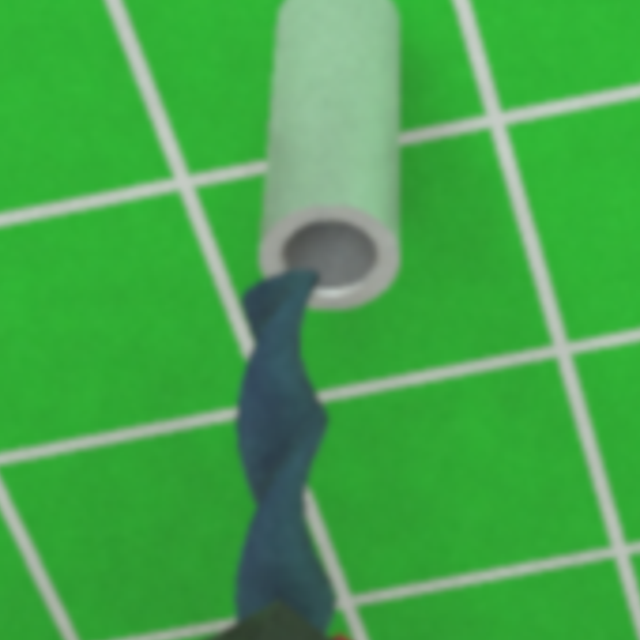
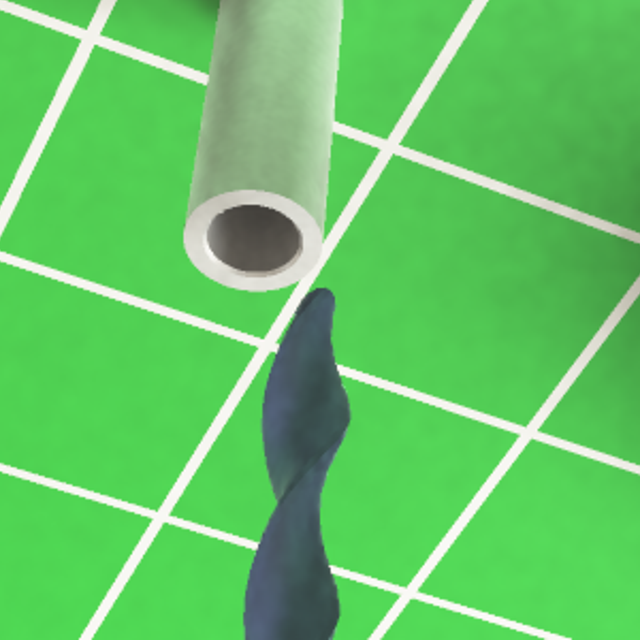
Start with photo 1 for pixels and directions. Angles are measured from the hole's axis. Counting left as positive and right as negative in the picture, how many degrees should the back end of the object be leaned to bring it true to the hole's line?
3°
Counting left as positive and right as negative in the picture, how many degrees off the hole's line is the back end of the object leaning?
-3°
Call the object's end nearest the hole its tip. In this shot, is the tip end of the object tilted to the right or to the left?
It's tilted to the left.
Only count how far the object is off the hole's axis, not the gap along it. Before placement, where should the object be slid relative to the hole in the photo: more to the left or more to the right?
It should be slid more to the right.
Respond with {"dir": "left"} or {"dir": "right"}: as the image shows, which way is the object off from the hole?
{"dir": "left"}
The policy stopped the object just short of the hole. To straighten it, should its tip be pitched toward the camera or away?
Its tip should be pitched toward the camera.
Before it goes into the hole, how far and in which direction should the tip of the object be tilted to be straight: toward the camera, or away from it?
3° toward the camera
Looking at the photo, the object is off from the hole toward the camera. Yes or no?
Yes
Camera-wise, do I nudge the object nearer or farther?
farther
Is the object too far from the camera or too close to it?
Too close to the camera, by 3.3 mm.
